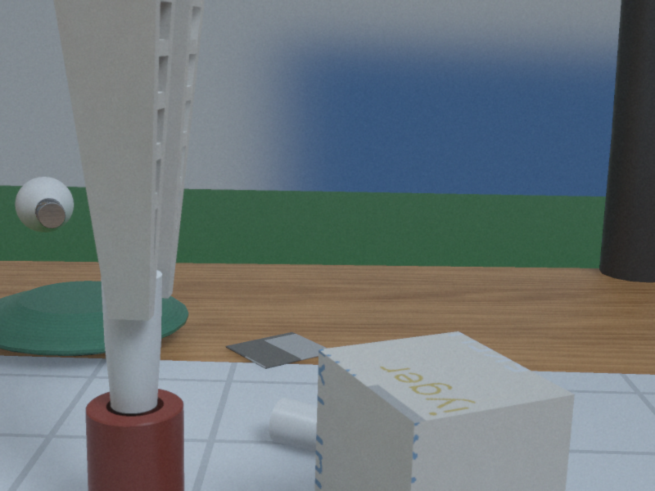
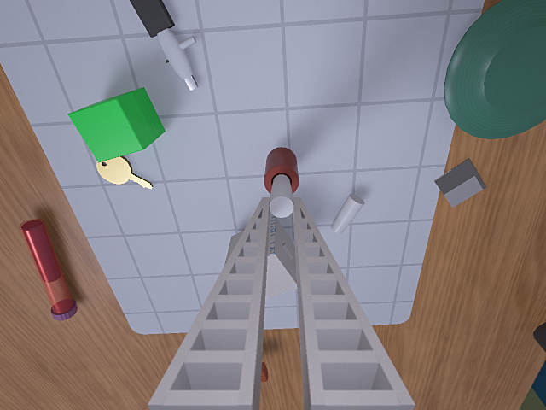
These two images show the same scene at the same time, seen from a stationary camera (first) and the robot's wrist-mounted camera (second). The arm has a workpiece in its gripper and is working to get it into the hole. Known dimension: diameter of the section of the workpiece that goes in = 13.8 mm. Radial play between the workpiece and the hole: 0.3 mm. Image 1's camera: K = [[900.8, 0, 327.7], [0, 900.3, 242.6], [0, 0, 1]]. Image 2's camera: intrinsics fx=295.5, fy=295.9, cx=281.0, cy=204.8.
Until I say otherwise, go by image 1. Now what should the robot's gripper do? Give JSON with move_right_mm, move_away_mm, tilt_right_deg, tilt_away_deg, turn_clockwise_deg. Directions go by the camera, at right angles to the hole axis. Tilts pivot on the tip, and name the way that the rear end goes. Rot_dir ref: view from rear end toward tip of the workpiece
{"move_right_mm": 0.2, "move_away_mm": -0.1, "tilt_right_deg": 0, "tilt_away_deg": 0, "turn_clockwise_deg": 0}
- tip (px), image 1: [134, 404]
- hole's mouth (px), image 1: [135, 404]
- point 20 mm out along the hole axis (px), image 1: [133, 329]
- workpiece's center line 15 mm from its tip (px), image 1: [133, 347]
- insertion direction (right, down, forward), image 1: [-0.03, 0.97, 0.22]
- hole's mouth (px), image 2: [281, 182]
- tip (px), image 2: [281, 182]
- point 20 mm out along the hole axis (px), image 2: [281, 196]
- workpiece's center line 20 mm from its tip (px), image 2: [281, 196]
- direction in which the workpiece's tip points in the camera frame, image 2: [0.00, -0.51, 0.86]
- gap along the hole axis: 0 mm
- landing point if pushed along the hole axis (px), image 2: [281, 181]
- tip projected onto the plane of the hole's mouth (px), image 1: [134, 404]
